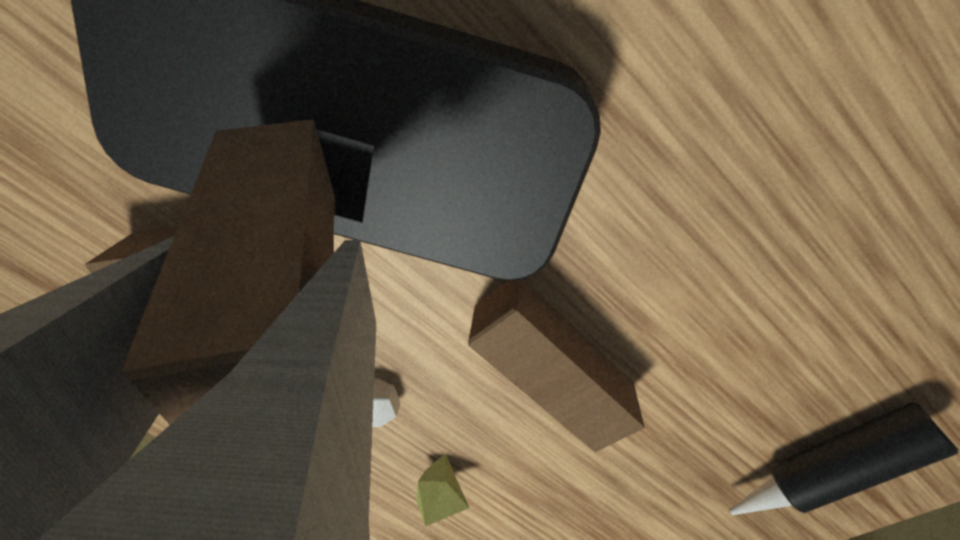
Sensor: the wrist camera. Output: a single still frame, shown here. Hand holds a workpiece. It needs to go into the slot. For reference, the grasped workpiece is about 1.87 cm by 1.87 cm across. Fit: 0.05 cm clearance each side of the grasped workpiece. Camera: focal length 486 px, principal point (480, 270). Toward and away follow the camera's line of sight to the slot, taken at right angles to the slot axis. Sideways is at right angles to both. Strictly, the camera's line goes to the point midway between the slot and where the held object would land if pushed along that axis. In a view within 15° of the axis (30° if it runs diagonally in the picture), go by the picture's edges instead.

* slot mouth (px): (326, 174)
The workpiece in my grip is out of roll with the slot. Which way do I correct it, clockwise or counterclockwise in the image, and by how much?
Clockwise, by 17°.
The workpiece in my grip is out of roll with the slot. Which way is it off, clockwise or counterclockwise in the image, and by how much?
Counterclockwise, by 17°.
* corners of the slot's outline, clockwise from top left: (286, 120), (374, 146), (362, 223), (282, 200)
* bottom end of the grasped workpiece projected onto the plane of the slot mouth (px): (294, 153)
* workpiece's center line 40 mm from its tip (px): (257, 297)
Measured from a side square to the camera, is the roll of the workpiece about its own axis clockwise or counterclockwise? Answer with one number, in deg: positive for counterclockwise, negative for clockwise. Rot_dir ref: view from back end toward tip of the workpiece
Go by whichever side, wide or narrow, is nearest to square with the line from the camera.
24
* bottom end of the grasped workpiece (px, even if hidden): (279, 164)
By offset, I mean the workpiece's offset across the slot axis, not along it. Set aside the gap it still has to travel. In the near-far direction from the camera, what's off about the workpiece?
It's too far from the camera.
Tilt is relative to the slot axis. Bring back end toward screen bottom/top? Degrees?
Toward screen top, 20°
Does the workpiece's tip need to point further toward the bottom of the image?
Yes
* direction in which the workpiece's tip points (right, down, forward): [-0.21, -0.67, 0.72]
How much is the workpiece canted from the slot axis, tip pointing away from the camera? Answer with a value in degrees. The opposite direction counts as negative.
7
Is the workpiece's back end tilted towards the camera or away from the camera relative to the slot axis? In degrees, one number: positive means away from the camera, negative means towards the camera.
-7
